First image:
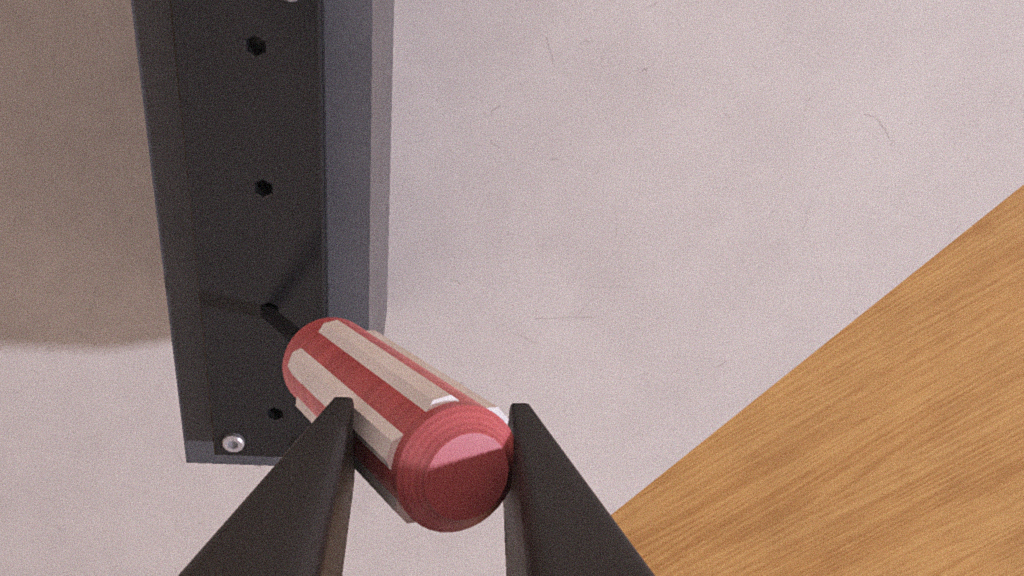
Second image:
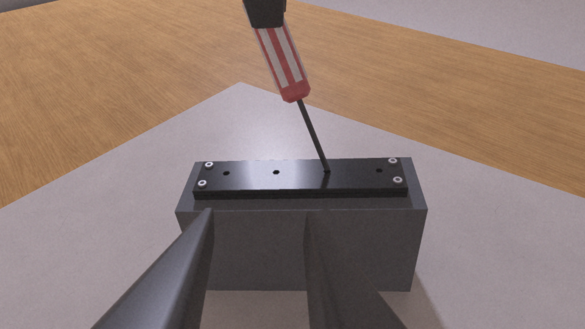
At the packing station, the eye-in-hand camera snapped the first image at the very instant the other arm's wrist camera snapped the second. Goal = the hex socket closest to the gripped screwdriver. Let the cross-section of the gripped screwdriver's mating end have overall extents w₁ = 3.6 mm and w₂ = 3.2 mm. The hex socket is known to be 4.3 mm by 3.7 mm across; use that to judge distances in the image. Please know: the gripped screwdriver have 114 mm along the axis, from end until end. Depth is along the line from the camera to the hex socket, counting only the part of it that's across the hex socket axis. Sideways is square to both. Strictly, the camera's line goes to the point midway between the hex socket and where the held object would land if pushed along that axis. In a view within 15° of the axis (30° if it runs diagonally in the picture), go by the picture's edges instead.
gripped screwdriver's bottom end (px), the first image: (268, 313)
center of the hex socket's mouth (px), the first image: (269, 310)
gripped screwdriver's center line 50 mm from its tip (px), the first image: (328, 362)
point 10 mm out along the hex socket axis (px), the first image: (261, 333)
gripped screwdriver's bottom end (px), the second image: (327, 170)
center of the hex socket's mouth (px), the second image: (327, 171)
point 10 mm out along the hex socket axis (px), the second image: (327, 158)
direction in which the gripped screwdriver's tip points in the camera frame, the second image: [0.38, 0.90, 0.19]
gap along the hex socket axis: 0.10 cm
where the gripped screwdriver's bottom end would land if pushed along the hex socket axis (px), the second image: (327, 171)
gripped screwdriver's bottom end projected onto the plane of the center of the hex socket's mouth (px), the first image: (269, 311)
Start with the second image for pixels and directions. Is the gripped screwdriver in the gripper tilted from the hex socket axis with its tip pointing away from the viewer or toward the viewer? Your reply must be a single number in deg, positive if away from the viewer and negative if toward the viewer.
-25
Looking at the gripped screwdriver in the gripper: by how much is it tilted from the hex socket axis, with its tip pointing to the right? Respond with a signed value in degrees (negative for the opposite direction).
21
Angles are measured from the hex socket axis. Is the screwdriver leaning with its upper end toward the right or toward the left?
Its upper end is leaning toward the left.
